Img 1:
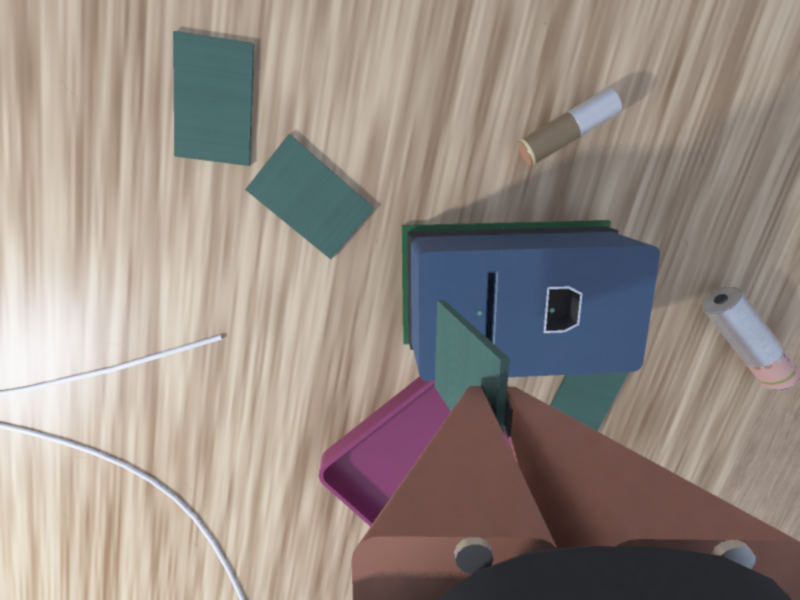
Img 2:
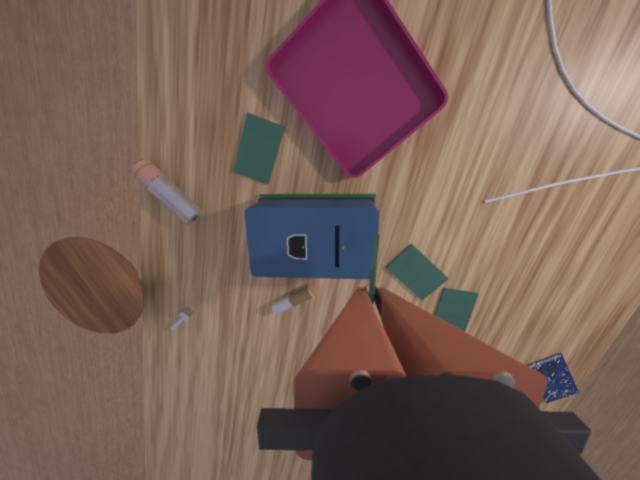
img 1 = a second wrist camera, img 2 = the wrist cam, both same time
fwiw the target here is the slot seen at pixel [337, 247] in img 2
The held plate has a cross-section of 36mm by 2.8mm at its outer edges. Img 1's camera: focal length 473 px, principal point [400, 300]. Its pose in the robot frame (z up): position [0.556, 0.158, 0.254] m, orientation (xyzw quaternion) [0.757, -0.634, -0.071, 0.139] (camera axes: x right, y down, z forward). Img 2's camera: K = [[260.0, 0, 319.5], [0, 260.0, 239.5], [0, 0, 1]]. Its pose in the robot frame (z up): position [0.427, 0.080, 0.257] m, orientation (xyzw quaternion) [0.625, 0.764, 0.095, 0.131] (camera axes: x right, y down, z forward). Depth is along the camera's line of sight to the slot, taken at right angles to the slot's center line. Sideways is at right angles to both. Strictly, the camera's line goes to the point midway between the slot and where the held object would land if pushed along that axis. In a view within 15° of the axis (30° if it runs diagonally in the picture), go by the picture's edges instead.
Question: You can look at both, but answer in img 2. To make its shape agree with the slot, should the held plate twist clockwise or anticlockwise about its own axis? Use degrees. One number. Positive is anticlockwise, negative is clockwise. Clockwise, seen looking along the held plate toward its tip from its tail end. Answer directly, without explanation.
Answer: 1
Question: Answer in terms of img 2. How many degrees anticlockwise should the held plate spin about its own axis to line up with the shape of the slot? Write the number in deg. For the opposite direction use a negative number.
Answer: 1
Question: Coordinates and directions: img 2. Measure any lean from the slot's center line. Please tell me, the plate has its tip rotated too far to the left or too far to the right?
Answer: Too far to the right.
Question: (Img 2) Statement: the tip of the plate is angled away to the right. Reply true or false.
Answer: true
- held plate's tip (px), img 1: [439, 344]
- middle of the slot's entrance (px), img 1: [490, 312]
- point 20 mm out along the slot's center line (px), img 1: [503, 328]
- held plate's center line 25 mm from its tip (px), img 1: [461, 371]
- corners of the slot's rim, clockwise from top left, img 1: [488, 273], [496, 272], [492, 349], [485, 350]
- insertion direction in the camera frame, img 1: [-0.07, -0.30, 0.95]
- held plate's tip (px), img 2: [375, 258]
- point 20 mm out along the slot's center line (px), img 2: [336, 256]
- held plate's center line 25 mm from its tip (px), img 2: [373, 273]
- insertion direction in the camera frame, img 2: [0.08, -0.31, 0.95]
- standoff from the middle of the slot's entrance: 28.4 mm
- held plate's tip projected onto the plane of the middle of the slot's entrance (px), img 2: [371, 245]
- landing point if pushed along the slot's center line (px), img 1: [429, 319]
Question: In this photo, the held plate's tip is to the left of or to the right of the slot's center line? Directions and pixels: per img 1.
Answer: left
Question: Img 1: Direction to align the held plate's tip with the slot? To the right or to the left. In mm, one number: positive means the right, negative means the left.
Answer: 25.2
